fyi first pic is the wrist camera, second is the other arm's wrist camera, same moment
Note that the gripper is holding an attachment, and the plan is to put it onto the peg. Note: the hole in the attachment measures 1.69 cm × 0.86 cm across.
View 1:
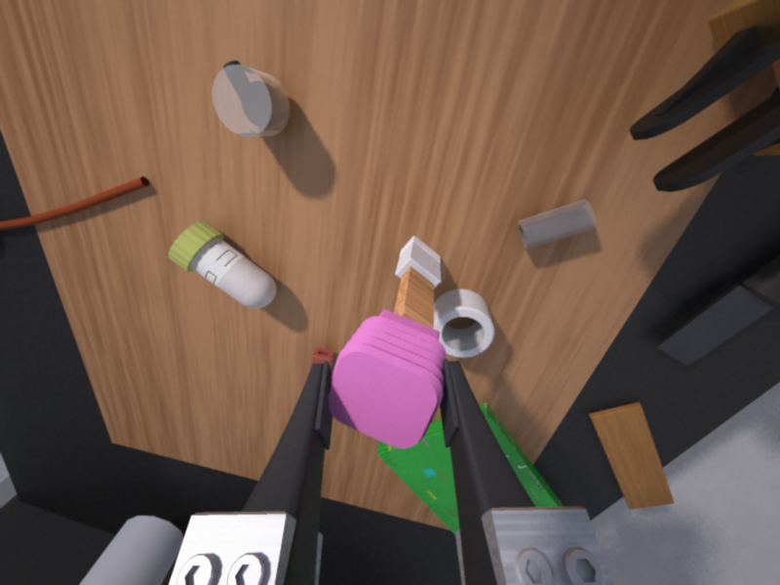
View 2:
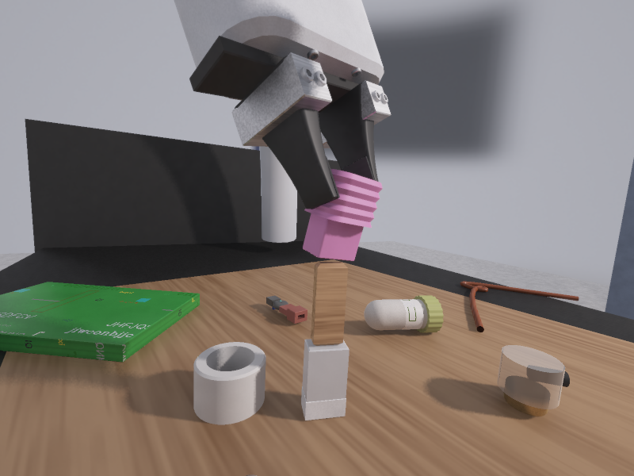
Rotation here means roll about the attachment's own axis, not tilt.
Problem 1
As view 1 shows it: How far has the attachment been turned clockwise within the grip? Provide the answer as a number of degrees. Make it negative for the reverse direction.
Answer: 19
